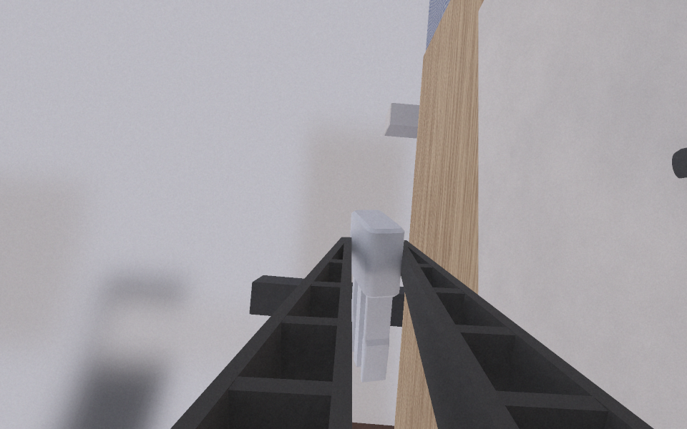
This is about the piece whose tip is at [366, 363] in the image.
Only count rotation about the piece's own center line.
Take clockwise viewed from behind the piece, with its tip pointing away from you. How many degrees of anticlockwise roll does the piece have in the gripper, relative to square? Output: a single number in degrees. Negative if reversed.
14
